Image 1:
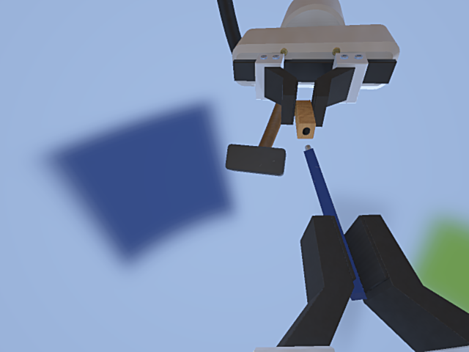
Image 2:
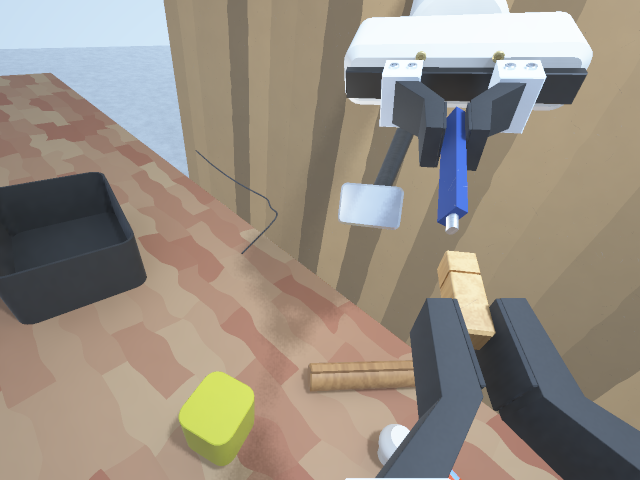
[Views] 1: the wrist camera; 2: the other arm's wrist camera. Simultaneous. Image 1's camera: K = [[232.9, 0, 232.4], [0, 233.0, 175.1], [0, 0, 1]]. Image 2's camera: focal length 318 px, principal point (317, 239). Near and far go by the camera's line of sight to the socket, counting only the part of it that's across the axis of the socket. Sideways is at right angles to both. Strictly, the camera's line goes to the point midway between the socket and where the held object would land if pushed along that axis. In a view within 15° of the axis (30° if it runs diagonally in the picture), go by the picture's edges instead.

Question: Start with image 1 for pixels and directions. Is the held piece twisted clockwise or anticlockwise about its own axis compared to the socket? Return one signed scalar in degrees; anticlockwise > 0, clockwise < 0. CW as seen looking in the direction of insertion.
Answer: 23
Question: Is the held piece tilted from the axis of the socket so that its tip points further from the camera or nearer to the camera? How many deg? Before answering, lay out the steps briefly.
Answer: If it were straight, the held piece would be seen about 40° from end-on
It's seen about 45° from end-on
Its rear end leans 45 - 40 = 5° further from the camera, so its tip points nearer to the camera
Final answer: nearer, 5°
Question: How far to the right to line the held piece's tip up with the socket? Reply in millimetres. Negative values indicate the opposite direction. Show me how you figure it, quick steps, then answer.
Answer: Tip at (307, 147), socket at (306, 131)
Gap along the axis ≈ 10.9 mm
Pushed straight in, it lands at (305, 134)
Its miss has a component of 0.8 px to the left
Scale that way ≈ 2.08 px/mm
Offset = 0.8 / 2.08 = 0.4 mm
Final answer: 0.4
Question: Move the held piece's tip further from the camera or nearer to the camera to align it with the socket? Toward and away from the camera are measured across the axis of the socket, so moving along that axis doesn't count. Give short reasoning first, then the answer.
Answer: Image 1: tip at (307, 147), socket at (306, 131)
Image 2: tip at (451, 230), socket at (455, 262)
Let g be the gap along the axis, d the offset away from image 1's camera, and s the offset to the right in image 1
s ≈ -0.4 mm
In image 1 it looks 7.8 mm out along the axis: 0.59 g + 0.81 d = 7.8
In image 2 it looks 0.7 mm across the axis (right is positive): 0.61 d + 0.79 s = 0.7
Solving: g = 10.9 mm, d = 1.7 mm
Final answer: nearer
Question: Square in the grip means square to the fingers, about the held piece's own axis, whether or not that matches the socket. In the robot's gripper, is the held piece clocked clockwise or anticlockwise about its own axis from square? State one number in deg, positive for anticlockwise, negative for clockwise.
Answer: 28
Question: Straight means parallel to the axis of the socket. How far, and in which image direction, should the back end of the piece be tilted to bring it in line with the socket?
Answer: 7° to the left
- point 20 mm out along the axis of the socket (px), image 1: (310, 157)
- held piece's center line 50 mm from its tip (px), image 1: (341, 247)
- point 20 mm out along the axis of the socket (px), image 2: (446, 214)
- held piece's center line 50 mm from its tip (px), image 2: (453, 137)
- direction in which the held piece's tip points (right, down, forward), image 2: [-0.26, 0.76, -0.59]
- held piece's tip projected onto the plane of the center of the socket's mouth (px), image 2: (457, 258)
